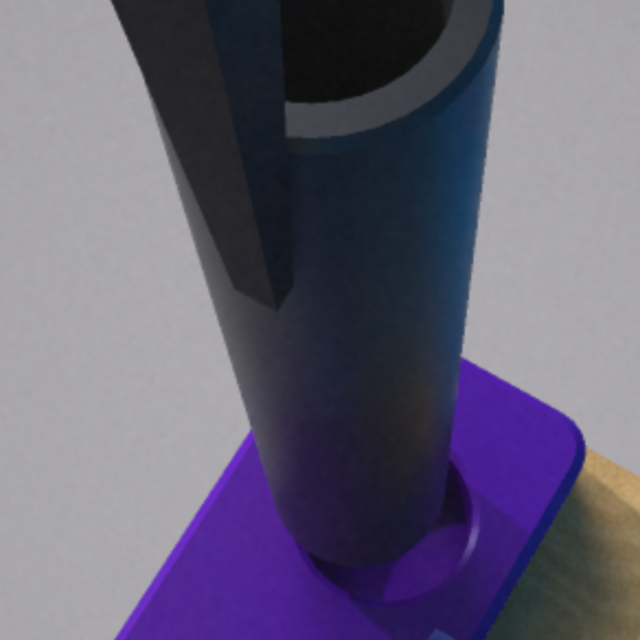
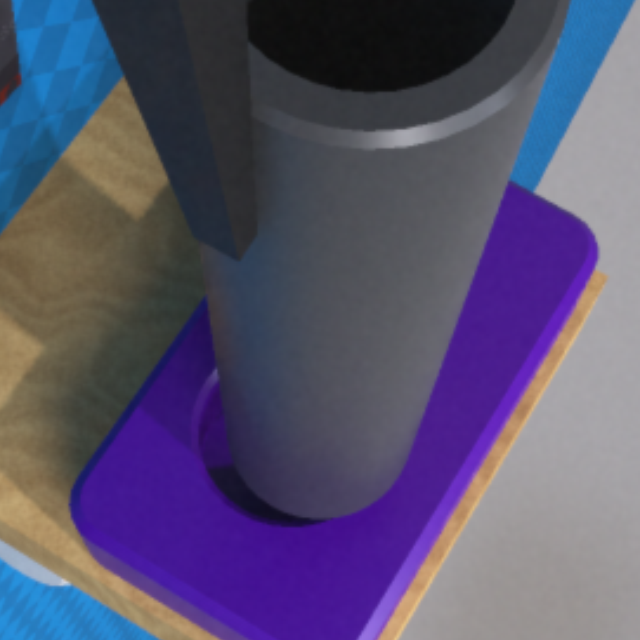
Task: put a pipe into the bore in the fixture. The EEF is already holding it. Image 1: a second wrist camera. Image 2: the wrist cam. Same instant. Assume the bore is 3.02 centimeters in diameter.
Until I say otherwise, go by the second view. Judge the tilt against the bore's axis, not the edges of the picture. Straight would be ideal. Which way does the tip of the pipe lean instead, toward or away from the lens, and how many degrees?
Away from the lens, 3°
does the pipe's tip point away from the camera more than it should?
yes
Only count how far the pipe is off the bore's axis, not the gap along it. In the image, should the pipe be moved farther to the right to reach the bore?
No
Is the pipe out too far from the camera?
No
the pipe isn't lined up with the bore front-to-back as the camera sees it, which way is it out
forward, toward the camera
